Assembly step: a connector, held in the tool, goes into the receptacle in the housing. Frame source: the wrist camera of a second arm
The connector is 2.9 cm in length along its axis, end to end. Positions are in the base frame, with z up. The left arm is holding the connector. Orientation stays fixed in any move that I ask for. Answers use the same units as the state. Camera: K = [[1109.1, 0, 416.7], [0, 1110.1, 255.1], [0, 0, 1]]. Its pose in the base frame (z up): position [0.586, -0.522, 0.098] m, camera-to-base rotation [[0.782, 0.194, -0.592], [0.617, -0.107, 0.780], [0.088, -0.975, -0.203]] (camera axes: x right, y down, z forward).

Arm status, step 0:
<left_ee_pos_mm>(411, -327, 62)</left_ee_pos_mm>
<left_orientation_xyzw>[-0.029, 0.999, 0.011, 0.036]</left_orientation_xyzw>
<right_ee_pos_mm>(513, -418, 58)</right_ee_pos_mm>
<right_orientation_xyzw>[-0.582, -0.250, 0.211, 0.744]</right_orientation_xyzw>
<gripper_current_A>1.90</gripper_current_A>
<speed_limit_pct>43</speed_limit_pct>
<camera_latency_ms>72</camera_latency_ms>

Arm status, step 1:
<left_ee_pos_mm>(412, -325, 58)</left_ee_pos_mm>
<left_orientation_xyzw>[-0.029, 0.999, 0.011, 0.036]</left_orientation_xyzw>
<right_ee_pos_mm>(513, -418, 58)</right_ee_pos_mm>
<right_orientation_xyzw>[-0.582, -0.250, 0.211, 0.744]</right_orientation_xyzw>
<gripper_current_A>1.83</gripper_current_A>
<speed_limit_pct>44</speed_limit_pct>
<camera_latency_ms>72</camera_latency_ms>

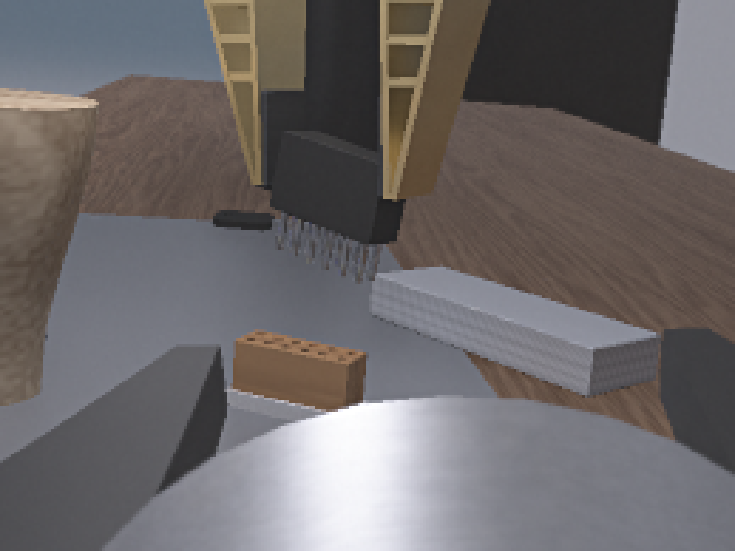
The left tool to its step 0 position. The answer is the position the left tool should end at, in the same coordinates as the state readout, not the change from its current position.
(411, -327, 62)
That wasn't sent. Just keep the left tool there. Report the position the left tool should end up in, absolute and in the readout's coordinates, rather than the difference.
(412, -325, 58)
